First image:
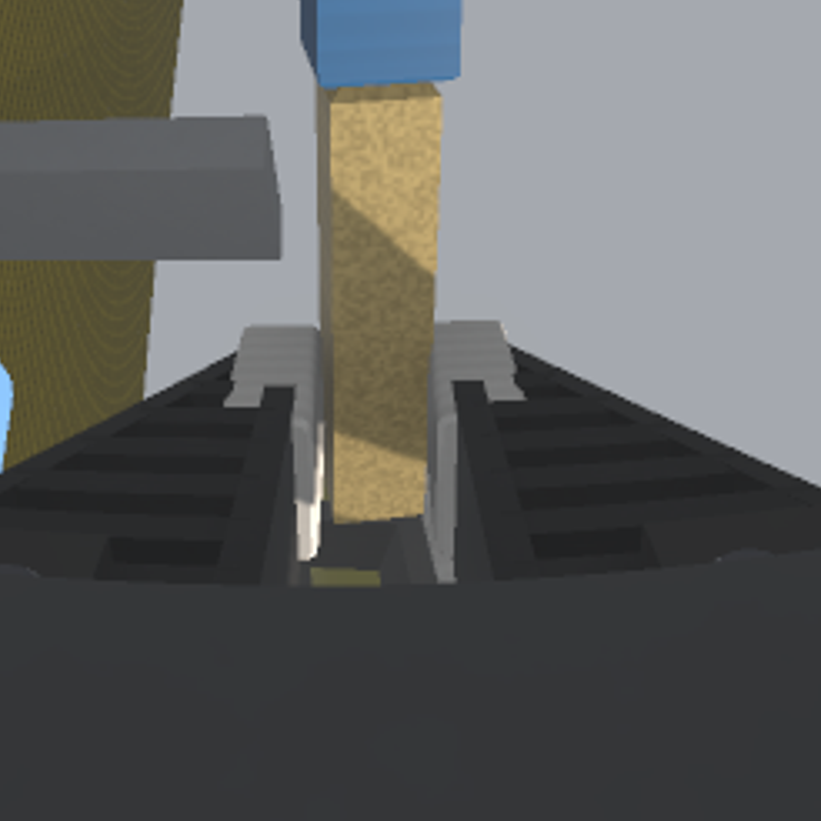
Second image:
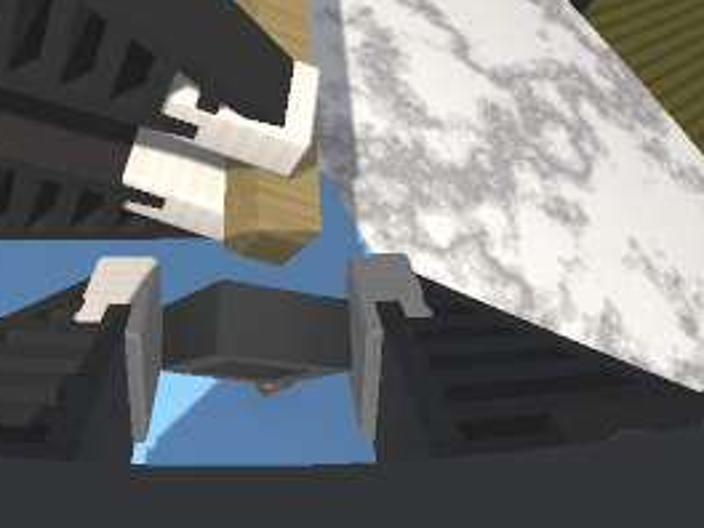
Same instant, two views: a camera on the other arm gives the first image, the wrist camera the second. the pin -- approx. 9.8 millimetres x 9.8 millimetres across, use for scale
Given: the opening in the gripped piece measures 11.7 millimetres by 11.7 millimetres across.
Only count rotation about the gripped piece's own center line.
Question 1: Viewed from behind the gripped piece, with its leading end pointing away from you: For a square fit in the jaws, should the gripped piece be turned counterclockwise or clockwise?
Counterclockwise

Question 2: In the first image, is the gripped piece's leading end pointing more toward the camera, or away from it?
Toward
